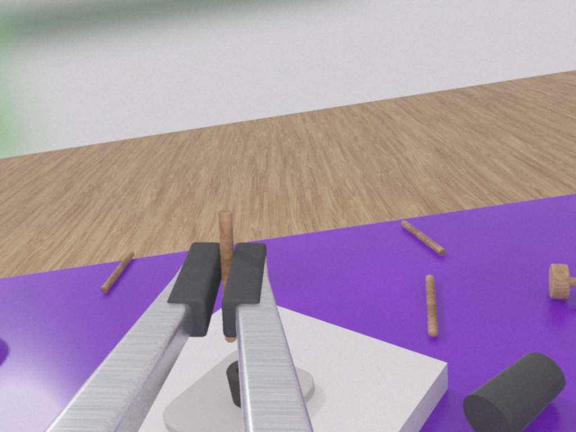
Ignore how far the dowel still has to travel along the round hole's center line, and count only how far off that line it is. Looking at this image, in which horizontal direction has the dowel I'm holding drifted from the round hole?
To the left.
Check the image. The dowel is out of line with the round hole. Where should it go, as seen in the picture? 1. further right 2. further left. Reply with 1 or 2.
1
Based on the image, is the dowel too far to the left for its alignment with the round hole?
Yes
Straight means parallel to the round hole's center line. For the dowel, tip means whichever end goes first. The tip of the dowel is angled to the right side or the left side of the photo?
It is angled to the left side.
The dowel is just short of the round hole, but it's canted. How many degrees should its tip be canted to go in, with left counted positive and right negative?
-8°
